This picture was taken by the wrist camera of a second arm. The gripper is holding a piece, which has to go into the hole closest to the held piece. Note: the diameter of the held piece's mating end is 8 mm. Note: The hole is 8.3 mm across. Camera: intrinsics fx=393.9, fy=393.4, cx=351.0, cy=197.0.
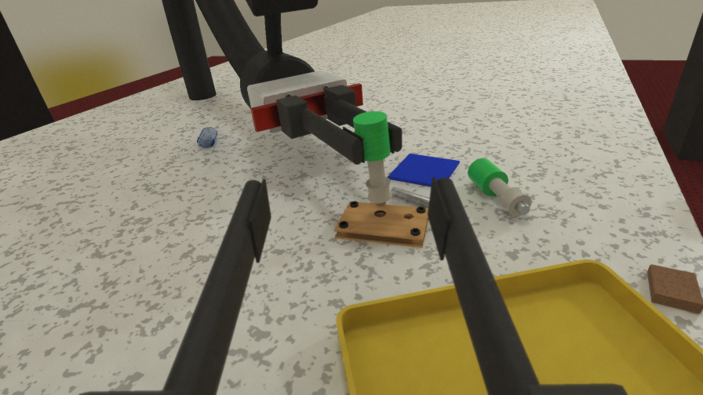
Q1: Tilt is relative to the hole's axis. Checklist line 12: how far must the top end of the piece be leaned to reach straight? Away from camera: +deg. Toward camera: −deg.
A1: 2°
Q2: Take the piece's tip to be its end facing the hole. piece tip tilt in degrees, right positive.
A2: 3
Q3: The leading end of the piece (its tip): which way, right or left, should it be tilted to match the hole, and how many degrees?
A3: Left, 3°
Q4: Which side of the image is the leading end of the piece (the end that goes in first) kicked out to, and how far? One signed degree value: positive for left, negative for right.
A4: -3°
